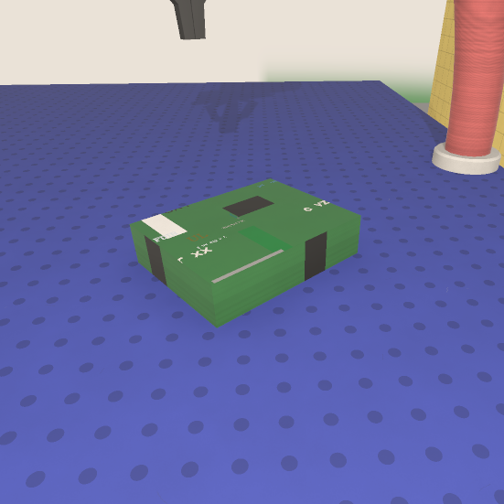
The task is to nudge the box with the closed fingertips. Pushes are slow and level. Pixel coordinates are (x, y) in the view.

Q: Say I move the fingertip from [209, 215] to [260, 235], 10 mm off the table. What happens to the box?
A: It slides, and turns clockwise by about 20° (seen from above).
